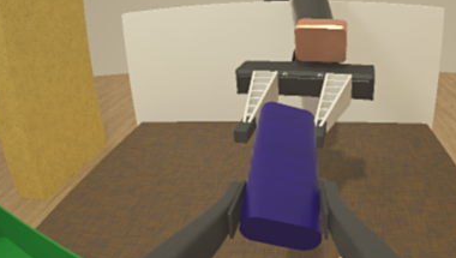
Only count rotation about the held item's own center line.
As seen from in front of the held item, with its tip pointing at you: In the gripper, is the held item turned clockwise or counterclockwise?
Counterclockwise
